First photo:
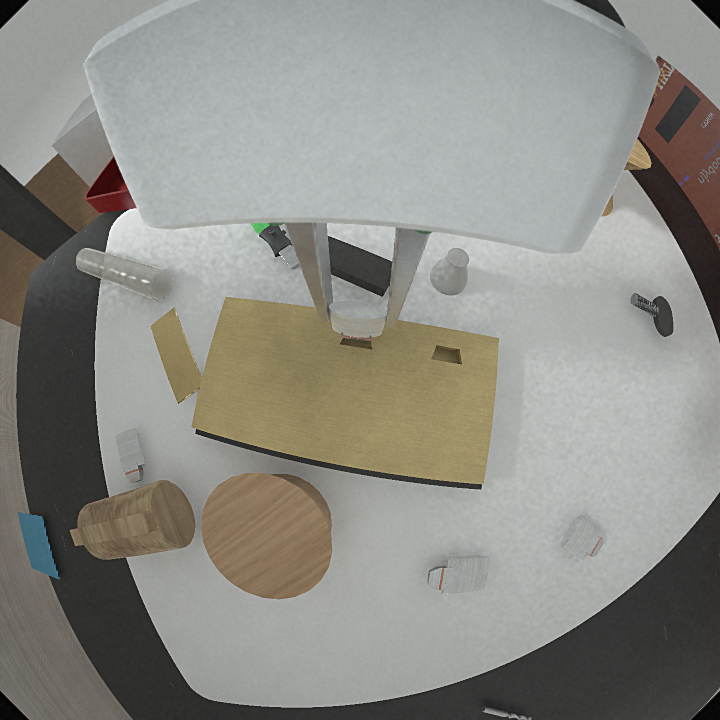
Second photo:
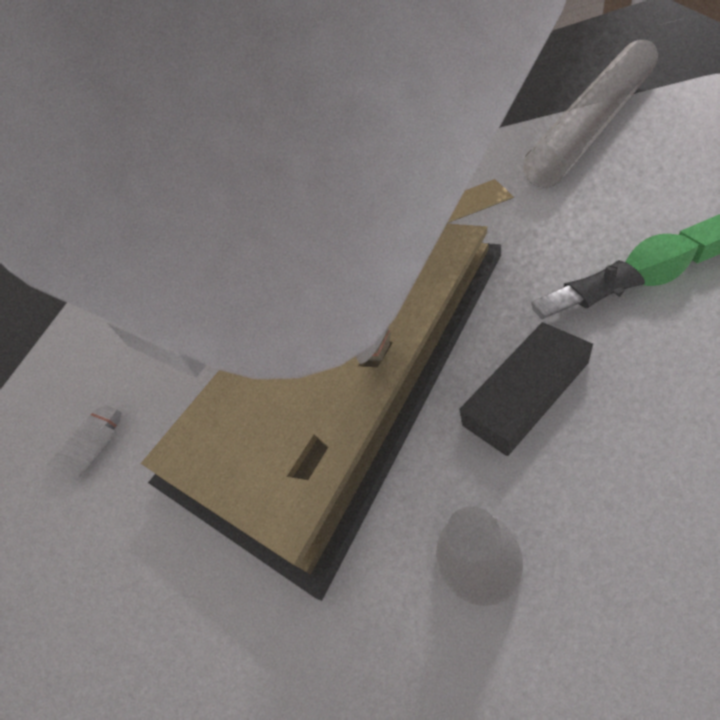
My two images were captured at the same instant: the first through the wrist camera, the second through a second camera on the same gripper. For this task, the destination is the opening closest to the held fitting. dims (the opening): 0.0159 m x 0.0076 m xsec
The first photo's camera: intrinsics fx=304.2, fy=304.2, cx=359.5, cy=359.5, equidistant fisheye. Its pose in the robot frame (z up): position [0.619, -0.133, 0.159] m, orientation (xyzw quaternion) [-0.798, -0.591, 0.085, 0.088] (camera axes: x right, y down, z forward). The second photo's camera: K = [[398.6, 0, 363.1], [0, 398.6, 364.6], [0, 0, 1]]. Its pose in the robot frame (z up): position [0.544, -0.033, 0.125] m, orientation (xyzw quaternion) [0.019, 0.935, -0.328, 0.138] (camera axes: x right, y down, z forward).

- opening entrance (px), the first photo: [357, 339]
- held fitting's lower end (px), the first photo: [356, 336]
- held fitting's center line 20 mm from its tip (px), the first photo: [357, 321]
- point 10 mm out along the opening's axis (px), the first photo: [356, 332]
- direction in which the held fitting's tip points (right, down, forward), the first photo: [-0.03, 0.24, 0.97]
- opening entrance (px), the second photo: [376, 352]
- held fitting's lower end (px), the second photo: [380, 351]
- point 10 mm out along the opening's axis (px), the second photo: [369, 334]
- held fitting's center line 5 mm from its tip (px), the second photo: [377, 343]
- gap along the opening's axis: 0.4 mm
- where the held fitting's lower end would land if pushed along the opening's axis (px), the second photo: [381, 352]
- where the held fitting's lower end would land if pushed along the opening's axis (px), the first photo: [356, 336]
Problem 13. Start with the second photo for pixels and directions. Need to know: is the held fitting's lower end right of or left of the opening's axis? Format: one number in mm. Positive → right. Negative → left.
+1.5
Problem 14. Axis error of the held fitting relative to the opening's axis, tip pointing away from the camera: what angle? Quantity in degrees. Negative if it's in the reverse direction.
+3
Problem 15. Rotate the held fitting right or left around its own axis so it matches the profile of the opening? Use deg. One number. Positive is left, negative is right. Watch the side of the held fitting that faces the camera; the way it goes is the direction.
+4
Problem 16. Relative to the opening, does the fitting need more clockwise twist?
Yes.
